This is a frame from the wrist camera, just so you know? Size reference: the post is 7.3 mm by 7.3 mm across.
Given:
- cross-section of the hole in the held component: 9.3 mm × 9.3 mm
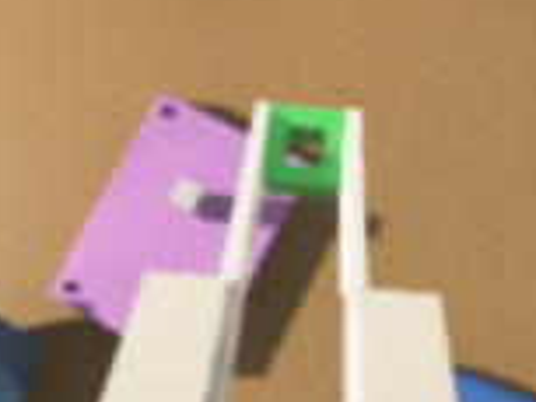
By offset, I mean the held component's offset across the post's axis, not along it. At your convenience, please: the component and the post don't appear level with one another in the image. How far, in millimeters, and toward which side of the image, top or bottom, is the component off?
Toward the top, 3.3 mm
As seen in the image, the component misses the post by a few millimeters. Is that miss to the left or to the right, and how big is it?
To the right, 35.7 mm
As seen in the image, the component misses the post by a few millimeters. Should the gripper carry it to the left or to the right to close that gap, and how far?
To the left, 35.7 mm
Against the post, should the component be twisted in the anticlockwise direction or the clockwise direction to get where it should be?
clockwise
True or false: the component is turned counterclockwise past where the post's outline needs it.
True
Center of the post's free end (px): [185, 194]
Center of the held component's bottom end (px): [304, 162]
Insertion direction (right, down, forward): [0.02, 0.20, 0.98]
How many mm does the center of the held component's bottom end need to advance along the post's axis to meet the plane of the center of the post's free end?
Hard to tell from nearly end-on: roughly 31 to 56 mm. A look from the side would settle it.
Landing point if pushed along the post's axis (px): [305, 183]
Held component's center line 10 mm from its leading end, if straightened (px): [303, 154]
